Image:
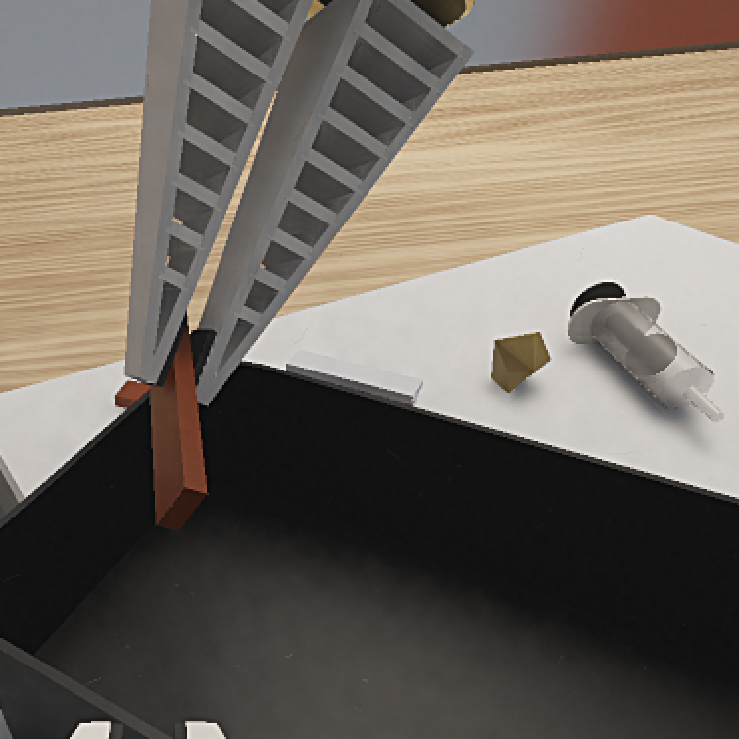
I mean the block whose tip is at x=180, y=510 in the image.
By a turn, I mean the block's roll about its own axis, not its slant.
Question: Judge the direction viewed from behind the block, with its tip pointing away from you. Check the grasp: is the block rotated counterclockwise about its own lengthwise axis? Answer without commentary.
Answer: no

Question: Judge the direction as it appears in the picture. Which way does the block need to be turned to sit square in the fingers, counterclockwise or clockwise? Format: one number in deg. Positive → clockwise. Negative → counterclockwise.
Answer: 5

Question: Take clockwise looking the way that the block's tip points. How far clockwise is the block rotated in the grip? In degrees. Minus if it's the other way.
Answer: 5
